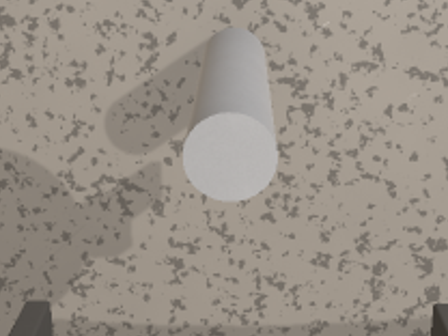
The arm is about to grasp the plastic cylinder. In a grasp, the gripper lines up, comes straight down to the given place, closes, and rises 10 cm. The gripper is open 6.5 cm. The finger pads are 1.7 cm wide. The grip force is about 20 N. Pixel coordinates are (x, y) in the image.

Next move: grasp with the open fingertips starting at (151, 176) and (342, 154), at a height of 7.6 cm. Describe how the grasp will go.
A finger catches its edge, and pushes it aside.
